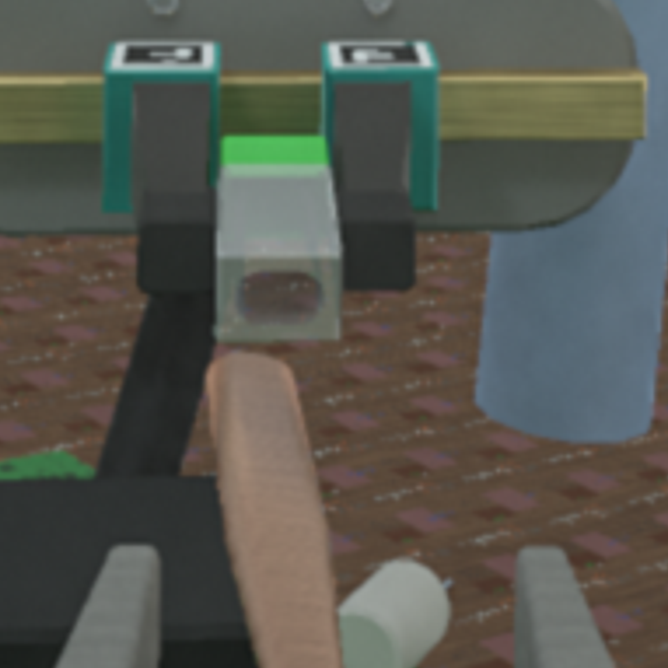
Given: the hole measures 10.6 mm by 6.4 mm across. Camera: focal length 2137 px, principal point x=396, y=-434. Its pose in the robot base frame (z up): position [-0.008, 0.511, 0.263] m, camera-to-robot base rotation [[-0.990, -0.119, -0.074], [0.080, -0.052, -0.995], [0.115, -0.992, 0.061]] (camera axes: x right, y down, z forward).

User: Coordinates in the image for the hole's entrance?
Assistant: x=279, y=298
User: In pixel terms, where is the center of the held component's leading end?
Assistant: x=247, y=367
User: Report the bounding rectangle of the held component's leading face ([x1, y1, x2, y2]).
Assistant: [221, 351, 273, 383]
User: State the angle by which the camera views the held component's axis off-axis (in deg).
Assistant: 21.2 degrees
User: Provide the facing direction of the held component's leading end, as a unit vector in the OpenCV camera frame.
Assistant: [-0.14, -0.01, 0.99]
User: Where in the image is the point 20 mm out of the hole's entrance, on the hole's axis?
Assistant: x=282, y=363
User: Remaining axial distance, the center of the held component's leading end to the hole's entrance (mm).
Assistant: 19.7 mm
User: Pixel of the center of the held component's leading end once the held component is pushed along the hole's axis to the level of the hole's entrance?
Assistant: x=246, y=303
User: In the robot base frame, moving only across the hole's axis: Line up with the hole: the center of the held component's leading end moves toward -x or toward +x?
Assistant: -x
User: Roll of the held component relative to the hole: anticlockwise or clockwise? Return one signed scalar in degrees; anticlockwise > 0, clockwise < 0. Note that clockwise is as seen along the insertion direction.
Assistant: -8.7
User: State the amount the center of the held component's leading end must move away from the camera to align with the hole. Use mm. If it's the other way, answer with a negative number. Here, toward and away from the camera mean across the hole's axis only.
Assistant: -0.4
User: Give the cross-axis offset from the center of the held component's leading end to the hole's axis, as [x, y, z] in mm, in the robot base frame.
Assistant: [-3.8, 0.1, 0.9]
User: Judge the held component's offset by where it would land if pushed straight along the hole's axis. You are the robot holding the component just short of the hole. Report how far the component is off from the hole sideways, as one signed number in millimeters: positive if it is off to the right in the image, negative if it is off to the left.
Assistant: -3.9 mm
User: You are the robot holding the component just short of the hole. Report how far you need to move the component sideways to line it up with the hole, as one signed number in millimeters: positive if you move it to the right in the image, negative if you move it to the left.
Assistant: +3.9 mm
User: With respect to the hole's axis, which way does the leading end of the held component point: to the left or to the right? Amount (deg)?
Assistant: Left, 3.8 degrees
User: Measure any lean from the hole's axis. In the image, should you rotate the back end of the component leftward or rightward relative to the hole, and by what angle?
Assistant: Leftward, 3.8°
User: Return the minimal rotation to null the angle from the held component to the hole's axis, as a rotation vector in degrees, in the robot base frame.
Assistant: [-1, 0, -4]
